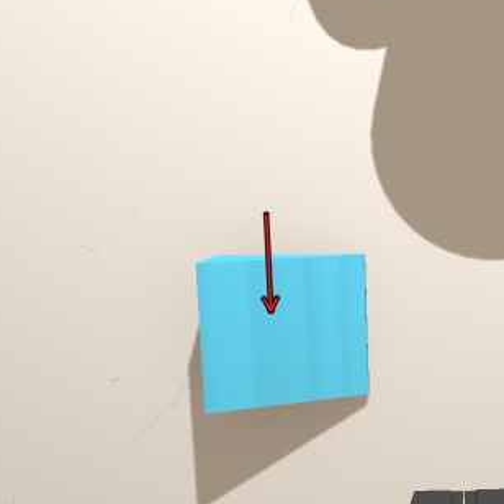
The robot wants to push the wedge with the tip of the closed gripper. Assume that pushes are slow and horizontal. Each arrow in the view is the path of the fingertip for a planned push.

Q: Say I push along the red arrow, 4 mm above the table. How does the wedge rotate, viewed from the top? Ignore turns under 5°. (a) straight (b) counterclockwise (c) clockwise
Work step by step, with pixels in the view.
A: The push goes from (266, 213) to (270, 311).
In the view, it goes mostly down.
The center of mass is at (269, 329).
The push's line passes through the center of mass.
Pushing down, through the center of mass, slides it with almost no turn.
Answer: a
